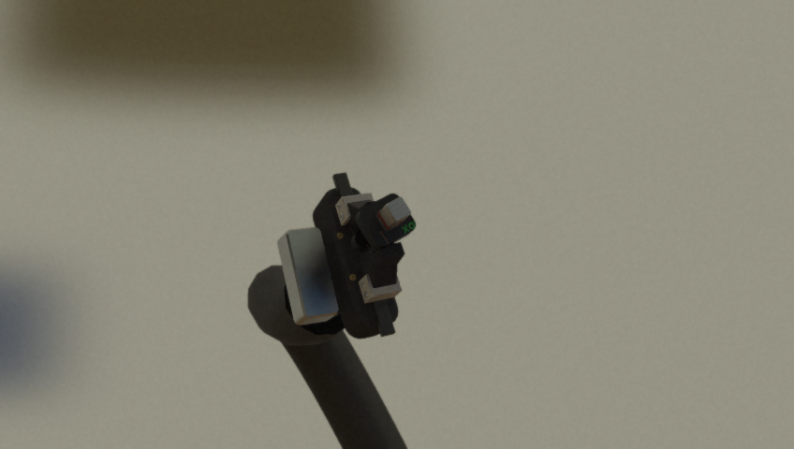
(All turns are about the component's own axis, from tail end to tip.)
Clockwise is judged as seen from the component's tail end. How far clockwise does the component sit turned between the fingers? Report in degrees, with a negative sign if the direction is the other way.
17

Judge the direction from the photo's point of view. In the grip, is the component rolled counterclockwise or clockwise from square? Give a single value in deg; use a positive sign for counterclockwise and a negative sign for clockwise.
17

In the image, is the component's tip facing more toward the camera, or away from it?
Toward
